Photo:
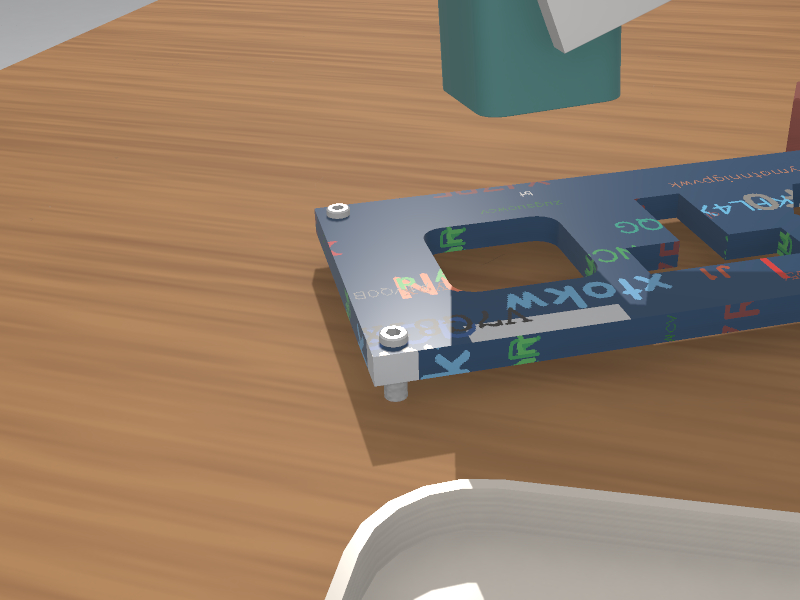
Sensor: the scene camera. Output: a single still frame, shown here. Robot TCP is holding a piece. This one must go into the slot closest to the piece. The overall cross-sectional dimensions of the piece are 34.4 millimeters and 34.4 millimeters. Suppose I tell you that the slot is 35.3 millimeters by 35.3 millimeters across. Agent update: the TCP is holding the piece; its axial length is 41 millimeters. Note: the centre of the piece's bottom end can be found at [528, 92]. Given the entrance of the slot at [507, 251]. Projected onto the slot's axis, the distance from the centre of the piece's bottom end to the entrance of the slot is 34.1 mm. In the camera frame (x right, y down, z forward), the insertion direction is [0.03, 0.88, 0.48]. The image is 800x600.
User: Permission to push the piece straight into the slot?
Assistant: Not yet. Tilt the piece's top 2.8° right and 3.1° toward the camera, pivoting on its bottom. Turn it 2.8° clockwise, as seen from its top. Shift the piece 4.1 mm left and 15.5 mm toward the camera. Then guide it straight in.
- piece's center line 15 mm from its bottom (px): [527, 28]
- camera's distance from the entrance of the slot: 25.2 cm
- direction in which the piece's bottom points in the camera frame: [0.07, 0.90, 0.42]
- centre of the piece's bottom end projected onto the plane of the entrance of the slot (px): [525, 224]
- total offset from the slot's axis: 16.1 mm
